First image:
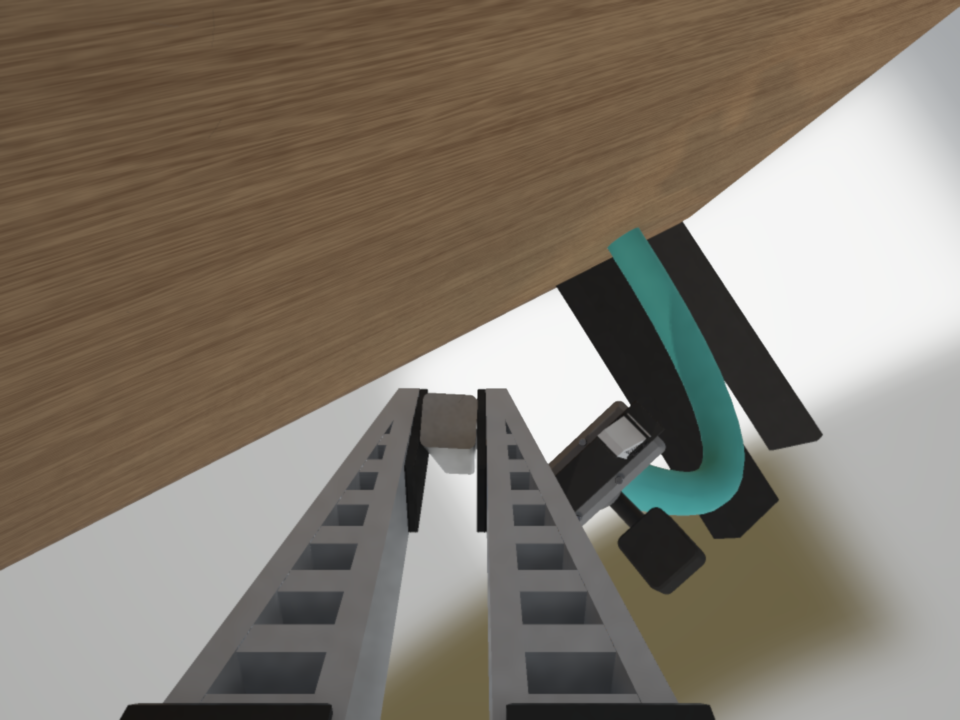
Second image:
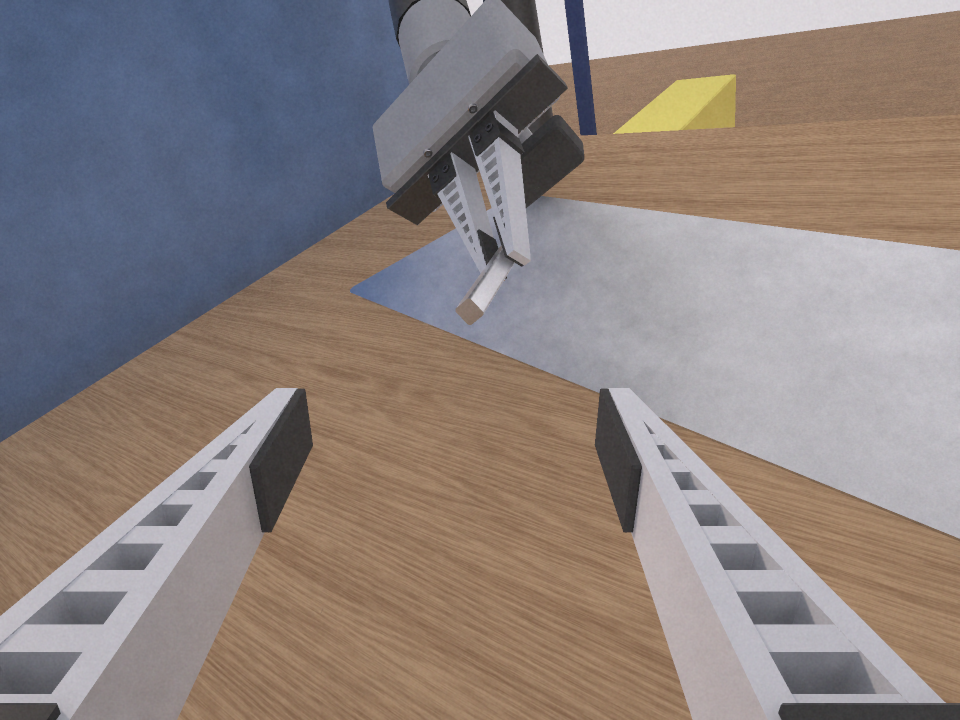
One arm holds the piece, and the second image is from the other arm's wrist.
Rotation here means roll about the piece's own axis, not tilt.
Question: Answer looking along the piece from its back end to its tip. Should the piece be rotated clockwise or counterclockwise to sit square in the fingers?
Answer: Counterclockwise

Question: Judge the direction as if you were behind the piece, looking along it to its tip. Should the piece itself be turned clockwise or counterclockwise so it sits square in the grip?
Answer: Counterclockwise

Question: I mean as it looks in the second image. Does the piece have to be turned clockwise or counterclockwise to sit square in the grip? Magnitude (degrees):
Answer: Clockwise, 3°
